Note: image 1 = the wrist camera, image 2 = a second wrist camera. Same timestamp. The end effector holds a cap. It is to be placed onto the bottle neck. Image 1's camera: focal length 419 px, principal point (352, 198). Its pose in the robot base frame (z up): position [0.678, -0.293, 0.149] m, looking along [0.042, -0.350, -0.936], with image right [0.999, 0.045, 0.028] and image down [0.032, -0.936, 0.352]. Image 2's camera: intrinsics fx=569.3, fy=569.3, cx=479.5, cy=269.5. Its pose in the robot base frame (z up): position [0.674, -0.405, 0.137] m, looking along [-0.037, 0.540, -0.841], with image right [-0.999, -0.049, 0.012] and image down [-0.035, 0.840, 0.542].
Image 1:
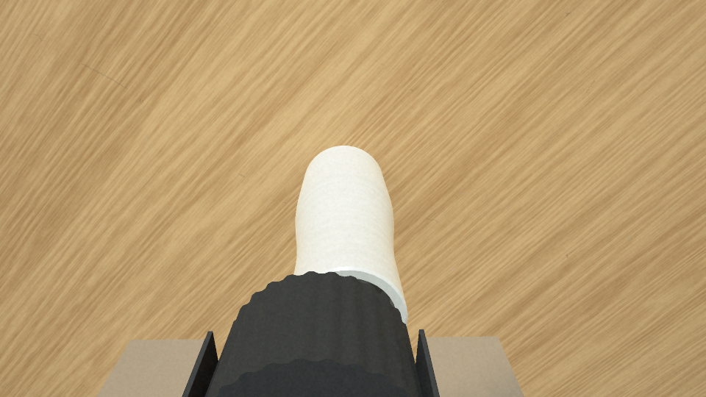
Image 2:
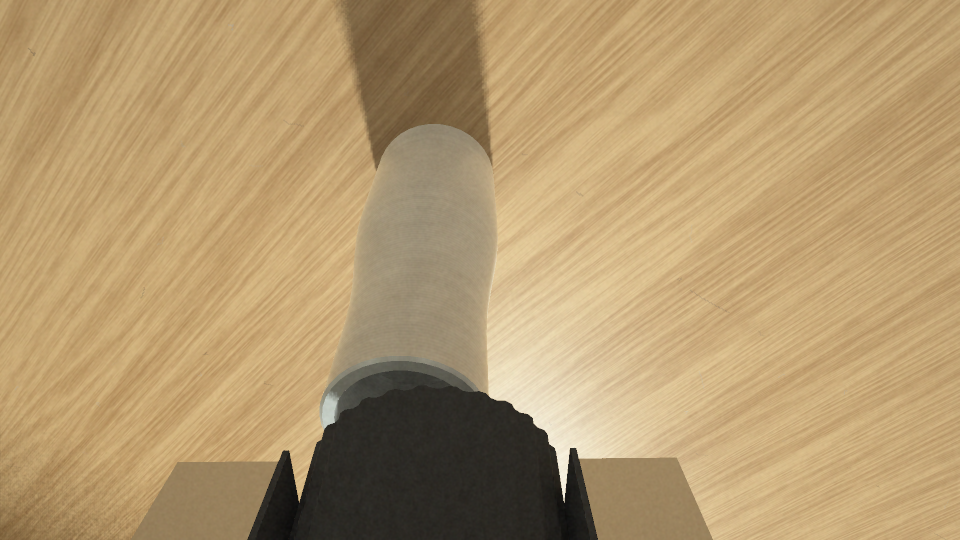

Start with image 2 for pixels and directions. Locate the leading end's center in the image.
(436, 474)
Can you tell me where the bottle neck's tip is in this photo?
(404, 422)
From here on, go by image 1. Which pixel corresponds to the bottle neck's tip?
(347, 321)
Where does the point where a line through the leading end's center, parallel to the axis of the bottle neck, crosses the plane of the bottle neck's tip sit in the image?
(321, 319)
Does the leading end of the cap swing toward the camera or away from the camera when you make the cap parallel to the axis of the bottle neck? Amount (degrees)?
0°
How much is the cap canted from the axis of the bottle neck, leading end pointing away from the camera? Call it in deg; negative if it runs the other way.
0
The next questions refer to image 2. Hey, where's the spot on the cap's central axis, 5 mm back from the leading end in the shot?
(434, 509)
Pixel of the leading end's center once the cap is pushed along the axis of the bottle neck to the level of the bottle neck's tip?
(439, 424)
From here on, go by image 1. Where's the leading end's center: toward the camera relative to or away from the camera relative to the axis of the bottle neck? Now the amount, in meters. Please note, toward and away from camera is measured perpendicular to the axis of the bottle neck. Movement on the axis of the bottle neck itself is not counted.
Toward, 0.0004 m
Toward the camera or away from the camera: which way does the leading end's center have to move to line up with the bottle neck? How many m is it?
Away, 0.0004 m
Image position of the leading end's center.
(320, 349)
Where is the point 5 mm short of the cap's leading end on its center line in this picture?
(318, 370)
